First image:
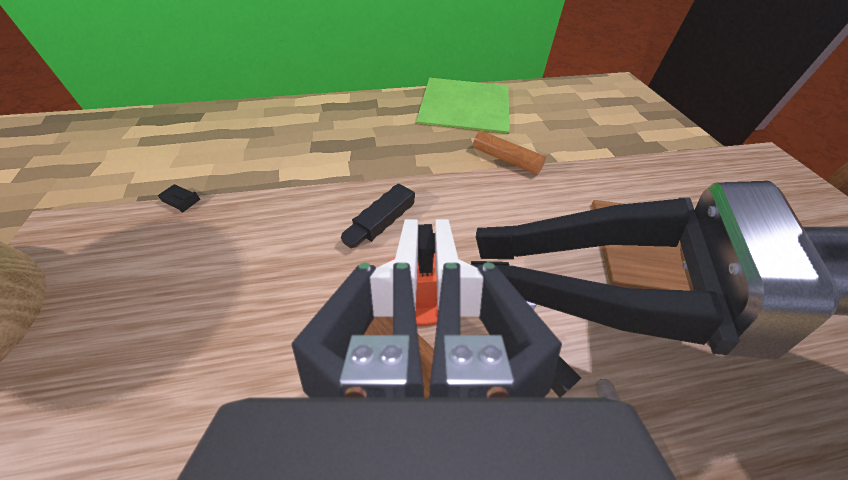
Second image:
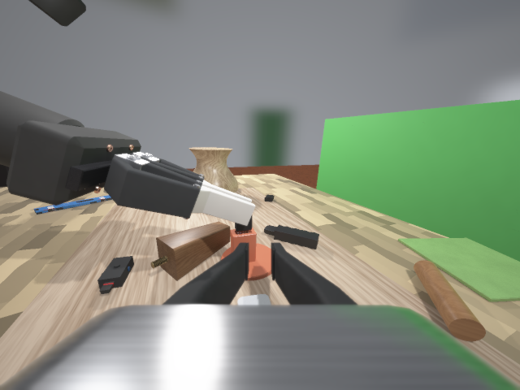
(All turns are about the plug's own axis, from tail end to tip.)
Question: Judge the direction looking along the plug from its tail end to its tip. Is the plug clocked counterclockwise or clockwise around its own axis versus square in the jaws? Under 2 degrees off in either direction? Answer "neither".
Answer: Counterclockwise

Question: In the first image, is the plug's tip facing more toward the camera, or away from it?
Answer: Away

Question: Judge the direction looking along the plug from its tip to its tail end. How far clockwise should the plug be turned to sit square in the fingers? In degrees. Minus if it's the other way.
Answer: -6
